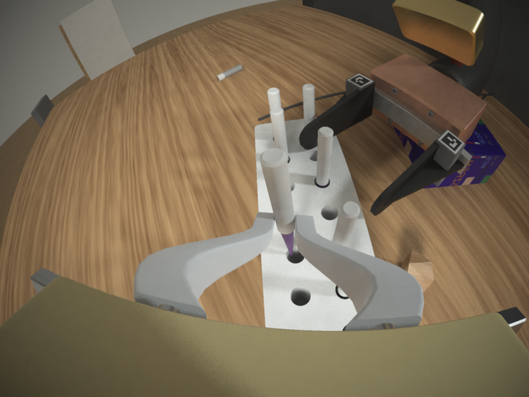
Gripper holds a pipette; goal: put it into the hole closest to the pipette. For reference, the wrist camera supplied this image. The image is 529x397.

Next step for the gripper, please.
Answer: Tilt the pipette's tail end 2.1 deg nearer to the camera, pivoting on its lower end. Shift the pipette 2.5 mm to the right. Then push it straight in.
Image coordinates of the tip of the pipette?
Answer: (291,254)
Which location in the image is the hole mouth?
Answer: (295,254)
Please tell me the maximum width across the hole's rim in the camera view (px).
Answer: 19
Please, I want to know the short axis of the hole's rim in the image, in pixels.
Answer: 18
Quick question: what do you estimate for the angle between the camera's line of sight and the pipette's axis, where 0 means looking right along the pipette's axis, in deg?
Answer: 22.4
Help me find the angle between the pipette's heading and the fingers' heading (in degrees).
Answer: 53.2
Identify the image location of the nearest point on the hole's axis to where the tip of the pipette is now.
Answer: (295,254)
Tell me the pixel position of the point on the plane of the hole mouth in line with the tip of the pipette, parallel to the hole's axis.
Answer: (291,254)
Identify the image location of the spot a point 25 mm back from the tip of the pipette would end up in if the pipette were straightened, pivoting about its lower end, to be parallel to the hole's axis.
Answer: (289,236)
